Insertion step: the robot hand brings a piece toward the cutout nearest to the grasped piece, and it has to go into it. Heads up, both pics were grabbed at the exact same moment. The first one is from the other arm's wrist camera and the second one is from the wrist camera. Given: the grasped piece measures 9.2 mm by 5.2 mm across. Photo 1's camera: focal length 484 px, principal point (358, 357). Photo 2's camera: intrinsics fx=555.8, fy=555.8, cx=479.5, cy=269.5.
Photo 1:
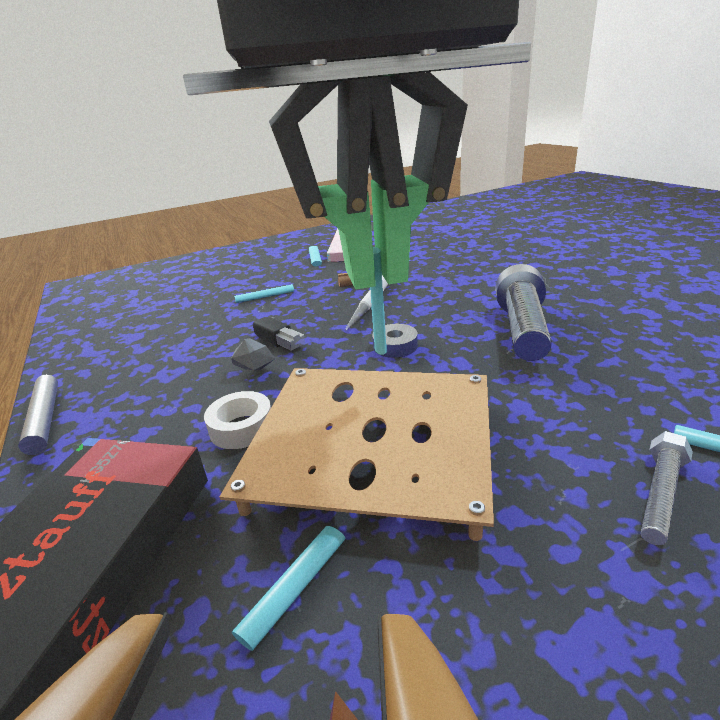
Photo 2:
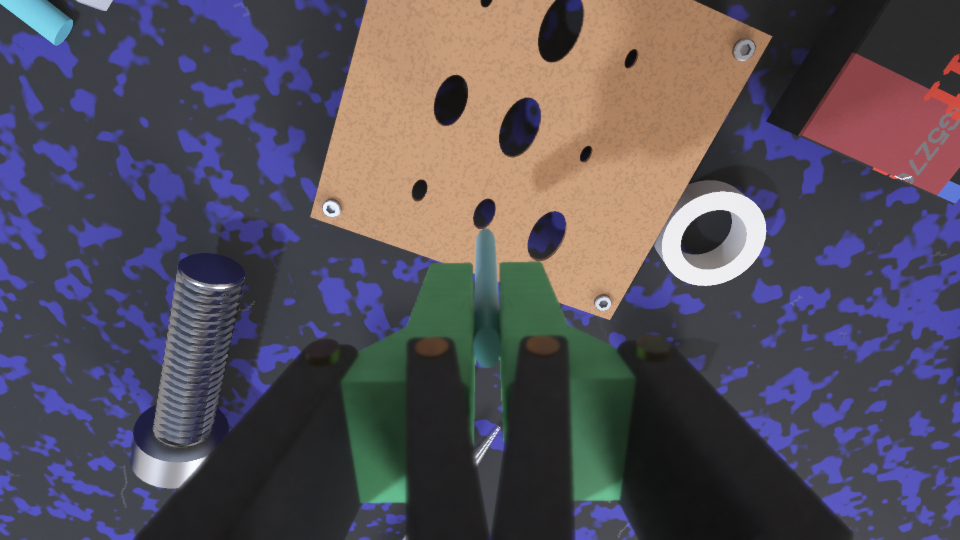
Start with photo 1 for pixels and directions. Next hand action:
Turn the piece 22° clockwise, as seen from its rear end. Shift the piece 1 mm away from the camera. Then push it straight in.

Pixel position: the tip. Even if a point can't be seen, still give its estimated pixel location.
(380, 349)

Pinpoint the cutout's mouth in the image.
(383, 393)

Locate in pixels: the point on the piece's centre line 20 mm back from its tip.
(377, 310)

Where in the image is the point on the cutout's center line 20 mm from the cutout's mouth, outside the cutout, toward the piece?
(381, 358)

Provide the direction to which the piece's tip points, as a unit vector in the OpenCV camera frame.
[0.08, 0.86, 0.50]

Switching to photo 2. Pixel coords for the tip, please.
(485, 244)

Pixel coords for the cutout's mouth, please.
(484, 214)

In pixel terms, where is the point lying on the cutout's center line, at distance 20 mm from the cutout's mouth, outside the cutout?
(484, 240)

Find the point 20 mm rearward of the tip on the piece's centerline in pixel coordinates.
(486, 280)

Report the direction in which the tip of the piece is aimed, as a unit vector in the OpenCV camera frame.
[0.00, -0.45, 0.89]

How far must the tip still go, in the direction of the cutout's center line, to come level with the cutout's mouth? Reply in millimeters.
25 mm

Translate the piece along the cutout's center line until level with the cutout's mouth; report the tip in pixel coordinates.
(485, 211)

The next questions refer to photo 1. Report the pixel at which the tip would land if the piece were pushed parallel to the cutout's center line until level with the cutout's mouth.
(383, 394)
